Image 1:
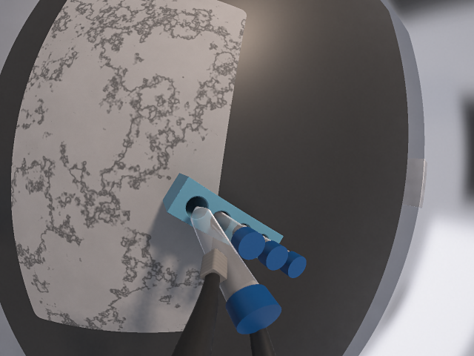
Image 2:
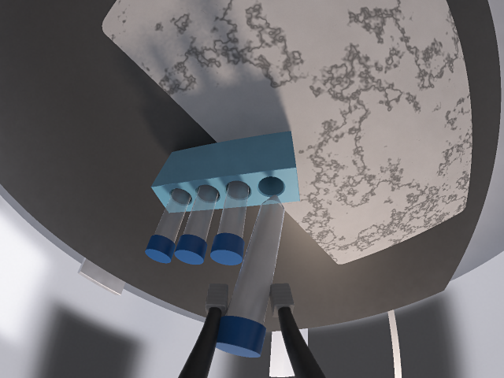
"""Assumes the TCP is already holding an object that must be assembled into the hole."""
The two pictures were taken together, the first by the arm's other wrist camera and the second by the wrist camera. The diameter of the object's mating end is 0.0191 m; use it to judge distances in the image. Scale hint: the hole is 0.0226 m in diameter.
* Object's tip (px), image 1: x=197, y=208
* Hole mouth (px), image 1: x=197, y=208
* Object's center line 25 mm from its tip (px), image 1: x=203, y=222
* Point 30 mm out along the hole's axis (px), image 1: x=205, y=215
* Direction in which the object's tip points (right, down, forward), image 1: [-0.39, -0.29, 0.87]
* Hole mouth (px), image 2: x=271, y=187
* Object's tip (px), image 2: x=275, y=197
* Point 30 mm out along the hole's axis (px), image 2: x=270, y=213
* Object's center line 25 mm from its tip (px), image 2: x=270, y=216
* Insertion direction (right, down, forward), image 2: [0.08, -0.69, 0.72]
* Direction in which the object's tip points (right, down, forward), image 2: [0.22, -0.55, 0.81]
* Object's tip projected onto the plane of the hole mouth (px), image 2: x=275, y=187
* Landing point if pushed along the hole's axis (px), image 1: x=194, y=206

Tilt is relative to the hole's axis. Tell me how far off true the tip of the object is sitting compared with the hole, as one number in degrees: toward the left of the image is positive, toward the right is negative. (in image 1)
-2°

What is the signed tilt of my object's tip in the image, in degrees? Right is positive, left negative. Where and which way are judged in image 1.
2°

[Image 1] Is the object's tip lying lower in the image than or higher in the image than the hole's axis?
Higher

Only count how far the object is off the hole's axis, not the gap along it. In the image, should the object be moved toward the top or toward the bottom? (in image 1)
Bottom

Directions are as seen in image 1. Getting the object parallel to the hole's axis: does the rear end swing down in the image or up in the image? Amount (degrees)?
12° up

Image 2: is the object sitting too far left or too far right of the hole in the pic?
too far right
